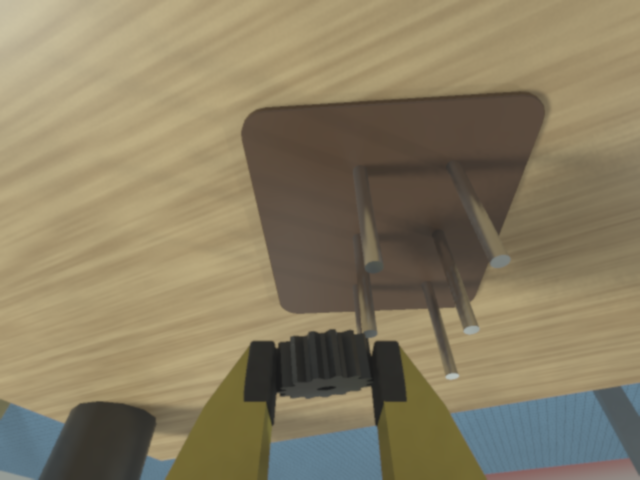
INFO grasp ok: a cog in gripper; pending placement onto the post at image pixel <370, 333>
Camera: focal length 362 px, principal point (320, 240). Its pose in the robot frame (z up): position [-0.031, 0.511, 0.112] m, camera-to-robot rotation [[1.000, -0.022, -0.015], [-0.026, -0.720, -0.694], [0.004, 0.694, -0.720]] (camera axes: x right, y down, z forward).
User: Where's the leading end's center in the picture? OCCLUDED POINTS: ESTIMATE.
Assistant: (321, 345)
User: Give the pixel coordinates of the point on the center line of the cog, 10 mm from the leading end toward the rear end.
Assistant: (324, 373)
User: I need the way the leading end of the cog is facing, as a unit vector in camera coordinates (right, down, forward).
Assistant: [-0.11, -0.83, 0.54]
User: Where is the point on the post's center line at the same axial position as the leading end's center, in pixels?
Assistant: (371, 344)
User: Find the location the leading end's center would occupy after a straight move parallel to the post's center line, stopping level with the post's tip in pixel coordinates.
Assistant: (321, 334)
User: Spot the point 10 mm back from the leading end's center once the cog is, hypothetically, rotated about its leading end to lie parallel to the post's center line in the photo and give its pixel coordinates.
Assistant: (321, 371)
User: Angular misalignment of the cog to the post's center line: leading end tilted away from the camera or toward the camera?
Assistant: Toward
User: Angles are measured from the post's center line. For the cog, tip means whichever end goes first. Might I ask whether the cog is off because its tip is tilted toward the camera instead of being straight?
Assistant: Yes
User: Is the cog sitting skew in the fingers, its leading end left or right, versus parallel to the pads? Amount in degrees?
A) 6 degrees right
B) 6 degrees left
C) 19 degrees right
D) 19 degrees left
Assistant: B
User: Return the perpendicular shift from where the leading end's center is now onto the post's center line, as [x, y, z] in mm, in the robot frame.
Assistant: [18.1, 0.0, 0.0]
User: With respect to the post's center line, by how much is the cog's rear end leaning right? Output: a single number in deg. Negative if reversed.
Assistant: 5
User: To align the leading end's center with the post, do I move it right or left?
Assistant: Right
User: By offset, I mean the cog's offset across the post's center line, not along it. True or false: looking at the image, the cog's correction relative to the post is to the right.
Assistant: True
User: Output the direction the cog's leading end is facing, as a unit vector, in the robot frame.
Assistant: [-0.10, 0.23, -0.97]
